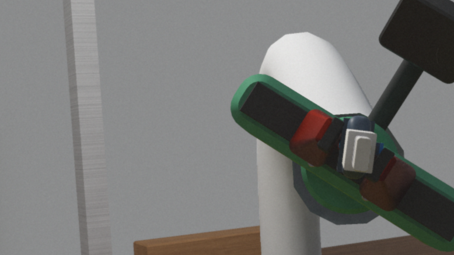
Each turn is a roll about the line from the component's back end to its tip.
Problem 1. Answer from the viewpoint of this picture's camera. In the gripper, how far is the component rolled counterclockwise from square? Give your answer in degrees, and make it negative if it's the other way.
25
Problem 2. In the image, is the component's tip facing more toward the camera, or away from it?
toward
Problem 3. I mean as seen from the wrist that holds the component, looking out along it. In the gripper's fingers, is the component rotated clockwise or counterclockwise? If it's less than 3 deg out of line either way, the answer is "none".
clockwise
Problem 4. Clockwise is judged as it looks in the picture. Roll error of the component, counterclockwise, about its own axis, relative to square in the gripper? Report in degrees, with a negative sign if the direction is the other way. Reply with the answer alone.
25
